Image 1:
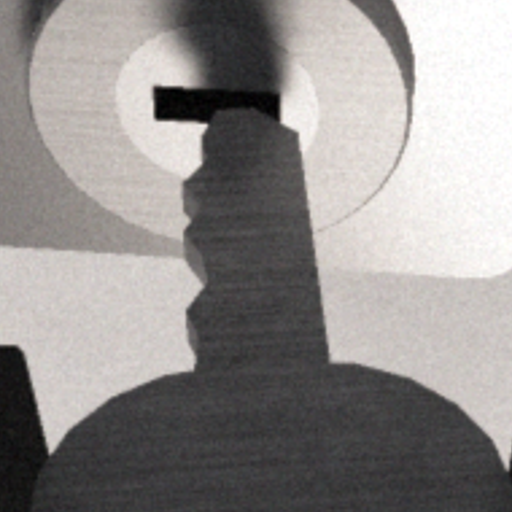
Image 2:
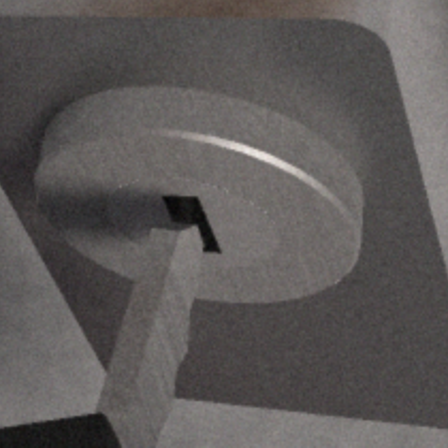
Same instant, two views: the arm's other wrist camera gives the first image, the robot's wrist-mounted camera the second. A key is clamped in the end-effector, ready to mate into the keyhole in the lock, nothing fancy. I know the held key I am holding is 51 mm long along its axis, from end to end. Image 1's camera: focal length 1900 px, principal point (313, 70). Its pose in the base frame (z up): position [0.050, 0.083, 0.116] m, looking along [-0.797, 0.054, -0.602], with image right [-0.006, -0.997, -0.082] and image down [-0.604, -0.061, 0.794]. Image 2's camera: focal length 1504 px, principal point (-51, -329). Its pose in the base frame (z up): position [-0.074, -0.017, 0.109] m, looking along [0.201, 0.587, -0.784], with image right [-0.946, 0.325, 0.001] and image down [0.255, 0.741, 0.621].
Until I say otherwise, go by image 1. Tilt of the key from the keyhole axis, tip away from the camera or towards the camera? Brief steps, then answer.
If it were straight, the key would be seen about 40° from end-on
It's seen about 36° from end-on
Its rear end leans 40 - 36 = 4° towards the camera, so its tip points away from the camera
Answer: away
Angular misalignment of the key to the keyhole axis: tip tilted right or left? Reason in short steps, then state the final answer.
Tip at (235, 123)
30 mm back along its center line: (264, 437)
If it were straight, that would be at (174, 460)
The difference has a component of 83.6 px right
At about 17.94 px/mm, that's 83.6 / 17.94 = 4.7 mm
Its rear end leans asin(4.7 / 30) = 9° that way, so its tip points left
Answer: left
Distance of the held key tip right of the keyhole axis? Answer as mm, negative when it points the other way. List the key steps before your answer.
Tip at (235, 123), keyhole at (217, 106)
Gap along the axis ≈ 1.6 mm
Pushed straight in, it lands at (238, 108)
Its miss has a component of 21.0 px right
Scale that way ≈ 14.47 px/mm
Offset = 21.0 / 14.47 = 1.5 mm
Answer: 1.5
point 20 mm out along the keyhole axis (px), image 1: (177, 310)
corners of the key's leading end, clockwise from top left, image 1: (217, 110), (253, 108), (253, 136), (218, 138)
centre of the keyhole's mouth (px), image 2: (192, 224)
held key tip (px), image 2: (186, 233)
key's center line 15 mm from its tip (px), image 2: (138, 399)
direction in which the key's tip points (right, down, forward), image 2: [0.36, -0.54, 0.76]
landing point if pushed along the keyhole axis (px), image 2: (188, 214)
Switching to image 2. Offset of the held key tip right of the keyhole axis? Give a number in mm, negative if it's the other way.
-0.4
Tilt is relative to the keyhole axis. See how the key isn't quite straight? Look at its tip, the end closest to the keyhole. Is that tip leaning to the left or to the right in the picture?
Right
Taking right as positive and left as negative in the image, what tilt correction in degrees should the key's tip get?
-6°
